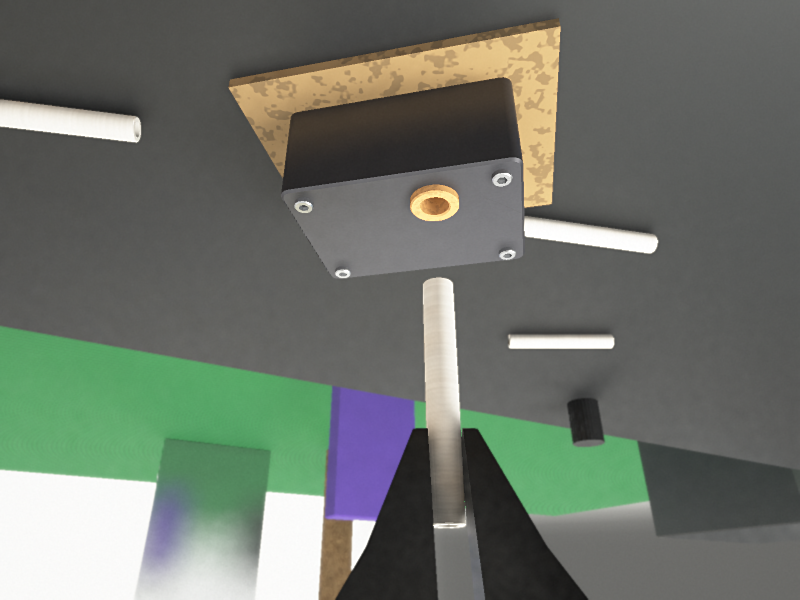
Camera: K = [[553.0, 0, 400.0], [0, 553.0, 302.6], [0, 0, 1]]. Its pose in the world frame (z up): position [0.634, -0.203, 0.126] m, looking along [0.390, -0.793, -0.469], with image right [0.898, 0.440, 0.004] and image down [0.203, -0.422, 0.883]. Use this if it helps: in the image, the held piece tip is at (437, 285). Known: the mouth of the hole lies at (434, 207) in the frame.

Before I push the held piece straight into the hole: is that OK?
Yes. It's lined up and straight, so guide it straight in.
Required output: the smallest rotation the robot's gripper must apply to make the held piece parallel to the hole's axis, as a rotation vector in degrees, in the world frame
[0, 0, 0]
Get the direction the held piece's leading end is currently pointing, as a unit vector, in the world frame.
[0.00, 0.00, -1.00]
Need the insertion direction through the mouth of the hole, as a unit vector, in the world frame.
[0.00, 0.00, -1.00]
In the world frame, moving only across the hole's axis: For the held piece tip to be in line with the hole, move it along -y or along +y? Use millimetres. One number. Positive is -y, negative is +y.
0
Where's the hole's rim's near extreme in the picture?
(434, 198)
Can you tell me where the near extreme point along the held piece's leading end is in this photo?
(437, 277)
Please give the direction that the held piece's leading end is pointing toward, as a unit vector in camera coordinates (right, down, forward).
[0.00, -0.88, 0.47]
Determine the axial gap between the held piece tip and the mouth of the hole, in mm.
24
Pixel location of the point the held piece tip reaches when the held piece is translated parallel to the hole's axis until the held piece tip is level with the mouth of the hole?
(434, 207)
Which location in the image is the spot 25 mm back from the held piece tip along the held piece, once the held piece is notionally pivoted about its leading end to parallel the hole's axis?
(441, 381)
